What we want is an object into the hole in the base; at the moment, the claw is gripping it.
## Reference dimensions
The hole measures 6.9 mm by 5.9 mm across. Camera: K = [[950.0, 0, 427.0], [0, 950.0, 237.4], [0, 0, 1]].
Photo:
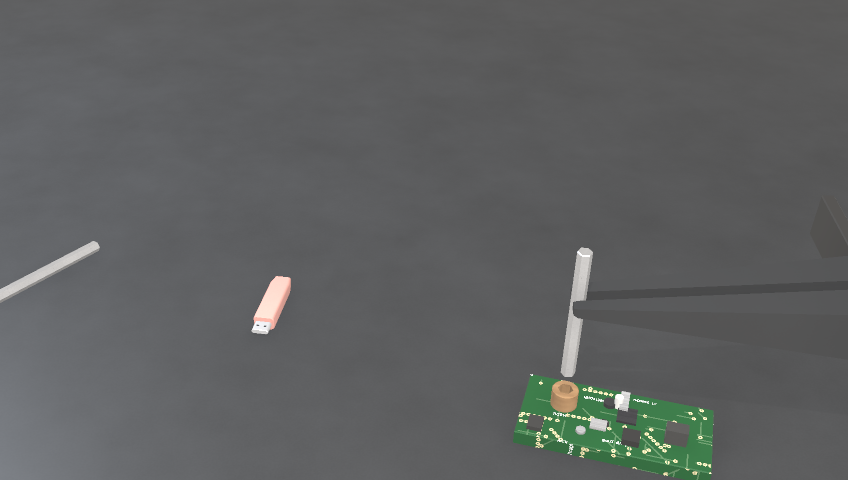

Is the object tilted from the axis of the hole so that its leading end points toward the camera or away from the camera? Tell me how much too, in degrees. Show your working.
Leading end at (567, 373)
50 mm back along its center line: (580, 284)
If it were straight, that would be at (580, 277)
The difference has a component of 6.3 px toward the camera
At about 1.38 px/mm, that's 6.3 / 1.38 = 4.6 mm
Its tail end leans asin(4.6 / 50) = 5° that way, so its leading end points away from the camera
Final answer: 5° away
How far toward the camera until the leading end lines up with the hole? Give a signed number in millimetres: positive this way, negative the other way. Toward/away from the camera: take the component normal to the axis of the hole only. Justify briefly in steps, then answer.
Leading end at (567, 373), hole at (565, 388)
Gap along the axis ≈ 9.0 mm
Pushed straight in, it lands at (565, 389)
Its miss has a component of 0.3 px toward the camera
Scale that way ≈ 1.49 px/mm
Offset = 0.3 / 1.49 = 0.2 mm
Final answer: -0.2
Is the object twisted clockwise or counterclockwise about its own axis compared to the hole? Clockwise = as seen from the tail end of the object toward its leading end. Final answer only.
Counterclockwise
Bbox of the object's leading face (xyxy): [560, 368, 574, 377]
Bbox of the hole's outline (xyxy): [558, 383, 573, 393]
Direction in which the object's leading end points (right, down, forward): [-0.01, 0.80, 0.61]
